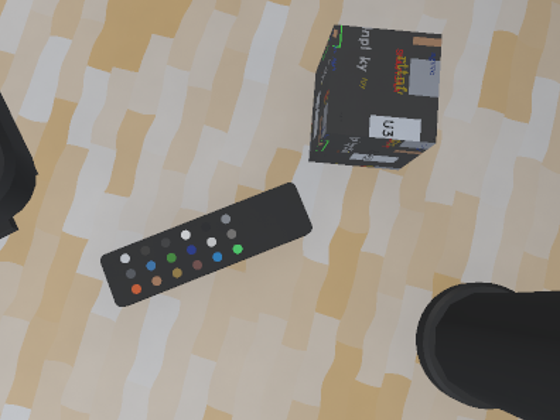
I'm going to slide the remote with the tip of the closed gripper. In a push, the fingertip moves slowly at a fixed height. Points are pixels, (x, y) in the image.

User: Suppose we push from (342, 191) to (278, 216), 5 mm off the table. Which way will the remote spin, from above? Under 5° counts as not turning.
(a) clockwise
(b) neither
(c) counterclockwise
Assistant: b

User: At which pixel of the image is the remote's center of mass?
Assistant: (207, 244)
